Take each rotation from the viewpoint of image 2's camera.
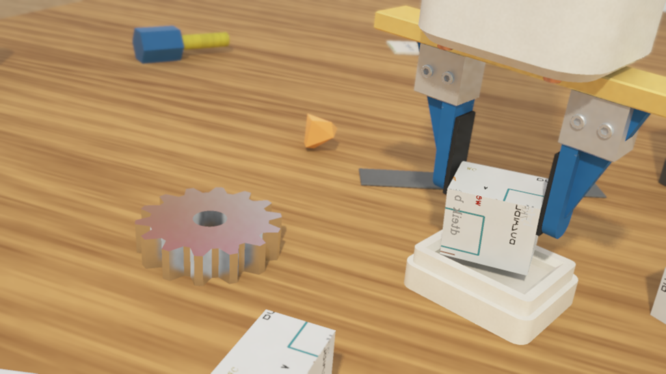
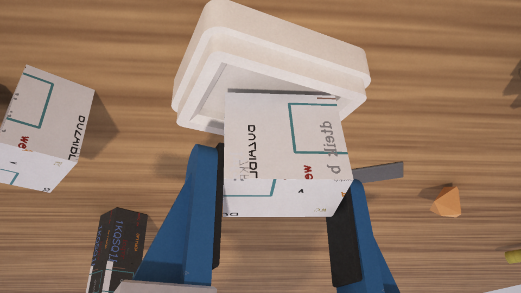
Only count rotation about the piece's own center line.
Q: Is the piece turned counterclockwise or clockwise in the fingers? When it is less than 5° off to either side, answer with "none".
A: Counterclockwise
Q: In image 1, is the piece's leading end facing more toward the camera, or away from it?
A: Away
